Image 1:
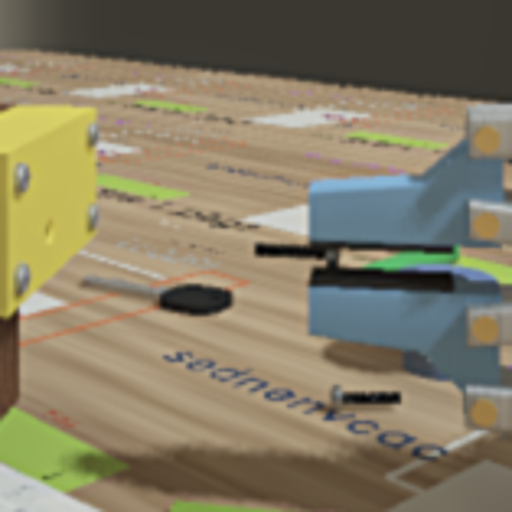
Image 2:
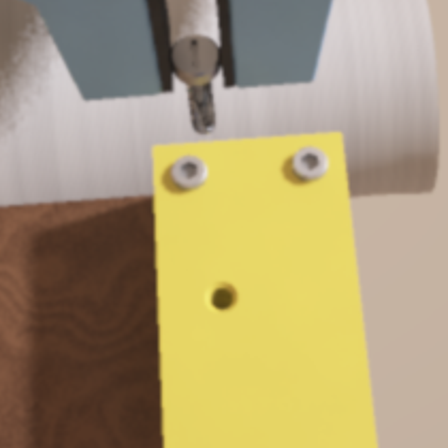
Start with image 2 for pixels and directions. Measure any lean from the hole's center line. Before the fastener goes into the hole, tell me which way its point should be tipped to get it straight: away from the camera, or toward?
Away
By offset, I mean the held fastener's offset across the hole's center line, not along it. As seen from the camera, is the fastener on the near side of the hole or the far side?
far
